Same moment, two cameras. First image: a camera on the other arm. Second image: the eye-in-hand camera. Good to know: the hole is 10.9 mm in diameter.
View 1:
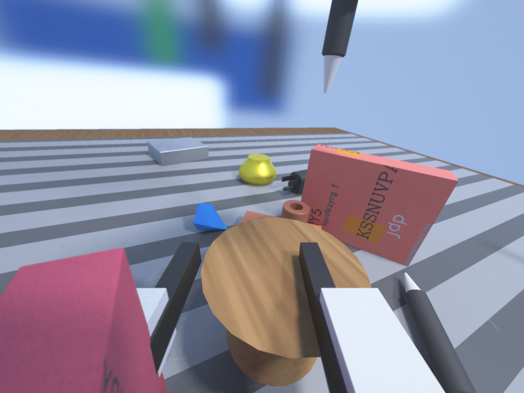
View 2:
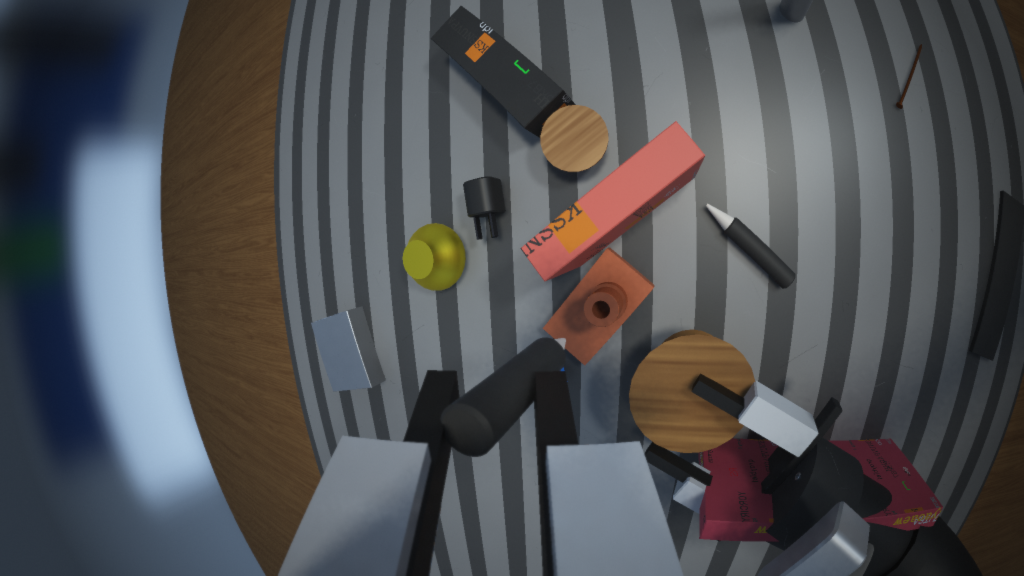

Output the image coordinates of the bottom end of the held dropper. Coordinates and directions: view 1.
[325, 93]
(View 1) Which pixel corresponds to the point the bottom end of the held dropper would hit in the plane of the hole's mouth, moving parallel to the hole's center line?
[301, 205]
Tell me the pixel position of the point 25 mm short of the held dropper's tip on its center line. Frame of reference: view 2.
[542, 360]
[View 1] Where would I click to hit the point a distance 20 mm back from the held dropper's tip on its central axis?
[333, 54]
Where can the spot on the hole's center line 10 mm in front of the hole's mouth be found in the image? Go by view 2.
[597, 313]
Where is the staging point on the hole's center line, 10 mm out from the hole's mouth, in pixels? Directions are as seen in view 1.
[298, 195]
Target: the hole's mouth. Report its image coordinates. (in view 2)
[601, 309]
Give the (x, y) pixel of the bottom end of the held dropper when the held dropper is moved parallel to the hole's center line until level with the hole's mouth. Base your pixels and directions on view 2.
[601, 301]
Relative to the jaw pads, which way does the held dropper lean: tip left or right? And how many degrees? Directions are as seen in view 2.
22.9° right
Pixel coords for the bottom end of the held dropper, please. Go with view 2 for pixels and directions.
[563, 340]
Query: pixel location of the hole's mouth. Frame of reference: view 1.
[296, 206]
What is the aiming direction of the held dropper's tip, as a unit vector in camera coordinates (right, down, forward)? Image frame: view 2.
[0.39, -0.15, 0.91]
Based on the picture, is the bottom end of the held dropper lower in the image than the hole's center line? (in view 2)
No
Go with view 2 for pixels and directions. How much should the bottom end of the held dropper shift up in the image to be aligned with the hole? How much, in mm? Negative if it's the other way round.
-5.1
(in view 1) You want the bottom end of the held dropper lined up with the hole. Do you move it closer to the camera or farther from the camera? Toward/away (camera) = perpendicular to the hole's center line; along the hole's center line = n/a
Closer
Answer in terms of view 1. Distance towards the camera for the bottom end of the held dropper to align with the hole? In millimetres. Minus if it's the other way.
3.0
